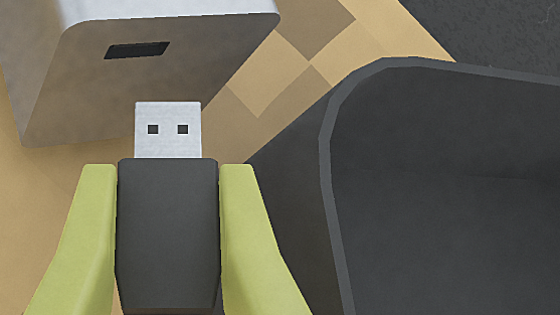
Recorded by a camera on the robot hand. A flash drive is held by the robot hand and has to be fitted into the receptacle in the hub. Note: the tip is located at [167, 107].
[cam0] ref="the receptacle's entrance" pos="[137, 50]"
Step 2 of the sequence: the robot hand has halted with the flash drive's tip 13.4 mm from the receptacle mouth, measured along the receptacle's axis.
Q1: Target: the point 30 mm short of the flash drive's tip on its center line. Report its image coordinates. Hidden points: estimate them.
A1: [167, 264]

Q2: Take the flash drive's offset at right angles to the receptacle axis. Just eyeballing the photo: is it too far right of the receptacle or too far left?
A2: It's too far right.

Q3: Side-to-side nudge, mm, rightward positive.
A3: -2.4 mm

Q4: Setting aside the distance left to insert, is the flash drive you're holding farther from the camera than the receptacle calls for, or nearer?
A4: Nearer

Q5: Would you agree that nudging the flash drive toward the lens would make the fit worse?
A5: Yes

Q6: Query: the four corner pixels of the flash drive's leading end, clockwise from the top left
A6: [135, 101], [200, 101], [199, 113], [136, 113]

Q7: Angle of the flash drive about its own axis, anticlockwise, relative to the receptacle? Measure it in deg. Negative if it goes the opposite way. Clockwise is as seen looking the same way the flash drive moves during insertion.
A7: 21

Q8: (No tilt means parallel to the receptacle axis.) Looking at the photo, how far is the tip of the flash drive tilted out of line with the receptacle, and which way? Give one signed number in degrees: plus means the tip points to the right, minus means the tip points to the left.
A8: 15°

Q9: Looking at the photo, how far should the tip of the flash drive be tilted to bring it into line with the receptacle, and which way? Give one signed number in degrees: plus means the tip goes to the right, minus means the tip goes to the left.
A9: -15°

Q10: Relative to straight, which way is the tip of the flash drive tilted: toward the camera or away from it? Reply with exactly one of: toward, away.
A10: away

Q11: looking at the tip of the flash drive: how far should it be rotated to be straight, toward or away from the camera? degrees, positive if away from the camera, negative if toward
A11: -8°

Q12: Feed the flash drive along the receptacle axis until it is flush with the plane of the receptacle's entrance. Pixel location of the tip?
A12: [148, 44]
